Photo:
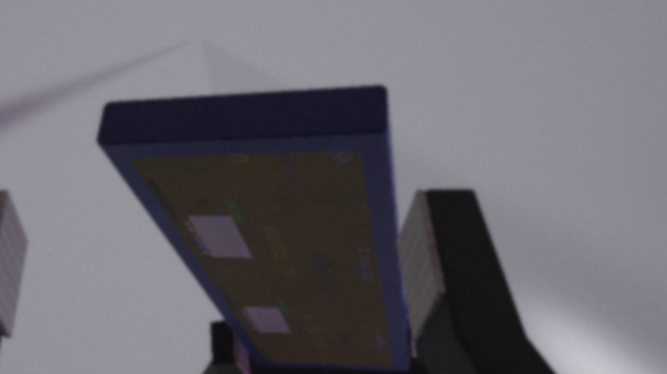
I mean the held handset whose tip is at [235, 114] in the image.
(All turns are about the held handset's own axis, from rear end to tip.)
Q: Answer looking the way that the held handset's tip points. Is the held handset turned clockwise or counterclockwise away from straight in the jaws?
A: Counterclockwise
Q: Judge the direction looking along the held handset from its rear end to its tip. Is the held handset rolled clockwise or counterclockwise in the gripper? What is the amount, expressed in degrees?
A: Counterclockwise, 10 degrees
